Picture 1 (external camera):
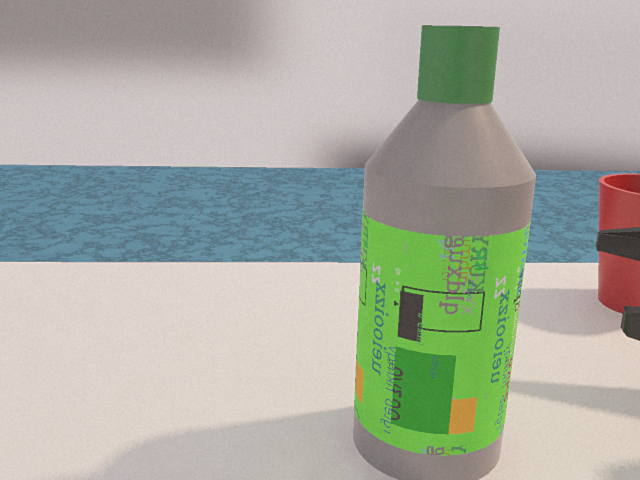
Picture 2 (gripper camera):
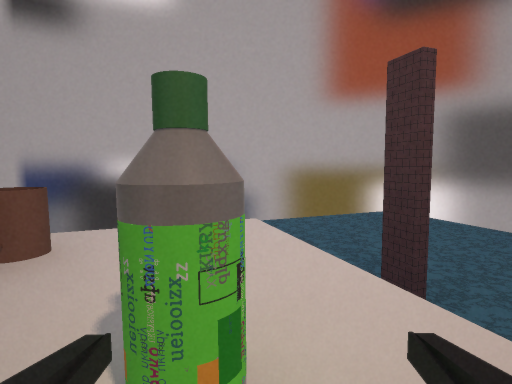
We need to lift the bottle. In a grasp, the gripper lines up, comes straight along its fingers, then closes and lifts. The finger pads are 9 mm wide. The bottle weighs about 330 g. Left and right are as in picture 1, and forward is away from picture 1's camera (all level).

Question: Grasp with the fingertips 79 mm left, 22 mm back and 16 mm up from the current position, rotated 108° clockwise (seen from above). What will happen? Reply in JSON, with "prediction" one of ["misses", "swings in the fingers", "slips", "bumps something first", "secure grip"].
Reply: {"prediction": "secure grip"}
